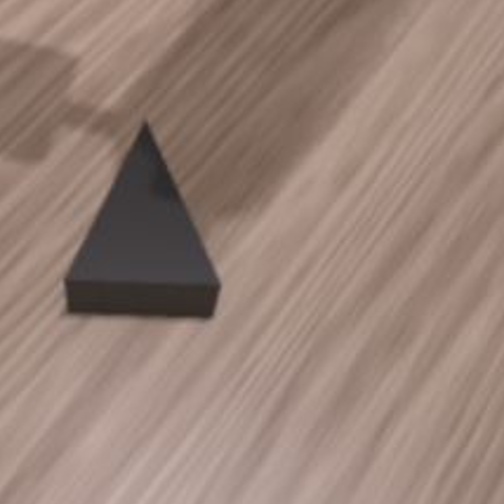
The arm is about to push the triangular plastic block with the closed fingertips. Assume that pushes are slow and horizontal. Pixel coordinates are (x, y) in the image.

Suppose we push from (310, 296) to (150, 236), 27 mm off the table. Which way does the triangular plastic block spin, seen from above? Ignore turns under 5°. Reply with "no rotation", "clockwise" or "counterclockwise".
clockwise
